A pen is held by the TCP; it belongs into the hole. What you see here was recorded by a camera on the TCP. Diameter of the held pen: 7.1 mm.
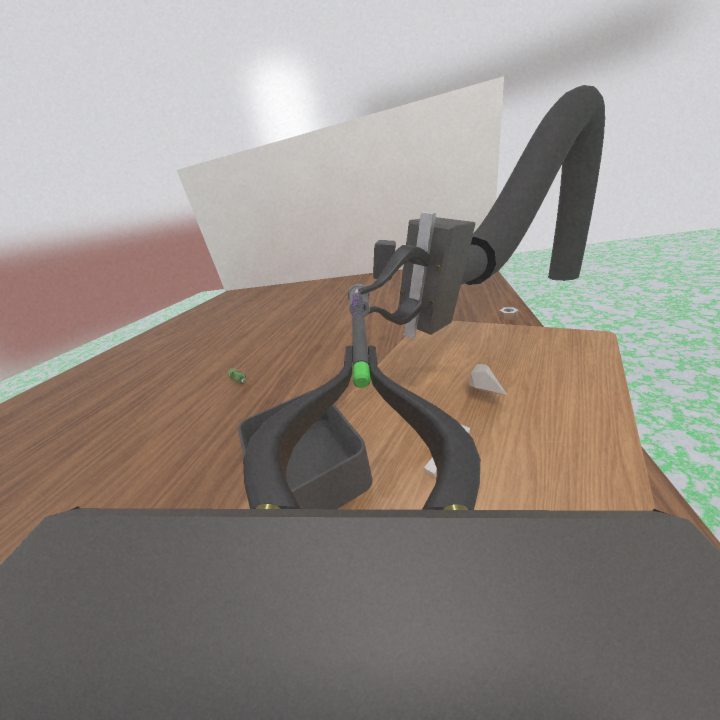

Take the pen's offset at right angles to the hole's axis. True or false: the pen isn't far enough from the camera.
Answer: True
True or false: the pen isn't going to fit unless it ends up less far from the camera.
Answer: False
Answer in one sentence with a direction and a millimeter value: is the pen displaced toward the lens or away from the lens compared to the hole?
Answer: It is displaced 15.7 mm toward the lens.
